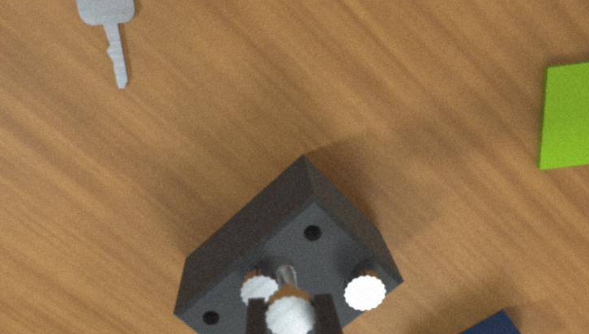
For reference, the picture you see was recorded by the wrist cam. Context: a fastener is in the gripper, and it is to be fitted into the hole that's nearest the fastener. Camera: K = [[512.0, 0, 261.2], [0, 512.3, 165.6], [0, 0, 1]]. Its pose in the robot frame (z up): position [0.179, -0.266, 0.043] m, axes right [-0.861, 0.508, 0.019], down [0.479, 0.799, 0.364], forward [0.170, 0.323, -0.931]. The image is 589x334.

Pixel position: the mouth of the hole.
[312, 233]
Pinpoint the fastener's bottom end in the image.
[285, 272]
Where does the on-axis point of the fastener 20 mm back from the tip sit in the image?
[290, 311]
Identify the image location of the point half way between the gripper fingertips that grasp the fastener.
[290, 314]
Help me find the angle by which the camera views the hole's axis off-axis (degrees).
30°
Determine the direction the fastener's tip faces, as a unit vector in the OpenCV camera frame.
[-0.02, -0.36, 0.93]
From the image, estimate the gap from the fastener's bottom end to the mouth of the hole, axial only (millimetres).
22.5 mm
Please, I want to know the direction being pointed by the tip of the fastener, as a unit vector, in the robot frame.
[0.00, 0.00, -1.00]
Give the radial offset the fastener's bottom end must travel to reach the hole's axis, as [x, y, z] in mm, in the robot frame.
[-10.5, 4.1, 0.0]
